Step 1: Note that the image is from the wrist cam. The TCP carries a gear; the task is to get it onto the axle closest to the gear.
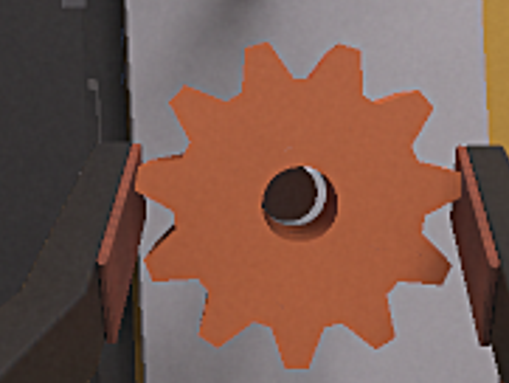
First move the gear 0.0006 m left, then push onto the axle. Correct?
Not yet. Tilt the gear's back end 3 degrees left, pivoting on its leading end. Then make that move, and push it straight on.
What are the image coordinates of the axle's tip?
(288, 192)
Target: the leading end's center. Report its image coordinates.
(292, 192)
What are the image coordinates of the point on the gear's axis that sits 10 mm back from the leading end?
(296, 199)
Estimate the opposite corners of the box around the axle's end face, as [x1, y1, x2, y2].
[258, 162, 317, 221]
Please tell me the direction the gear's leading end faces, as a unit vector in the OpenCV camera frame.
[-0.04, -0.03, 1.00]
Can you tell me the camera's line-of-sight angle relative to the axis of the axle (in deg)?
3
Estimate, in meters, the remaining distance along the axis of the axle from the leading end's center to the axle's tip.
Can't tell exactly from nearly end-on: roughly 0.0000 to 0.0130 m. A look from the side would settle it.
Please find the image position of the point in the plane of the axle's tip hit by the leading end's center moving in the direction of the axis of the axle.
(292, 191)
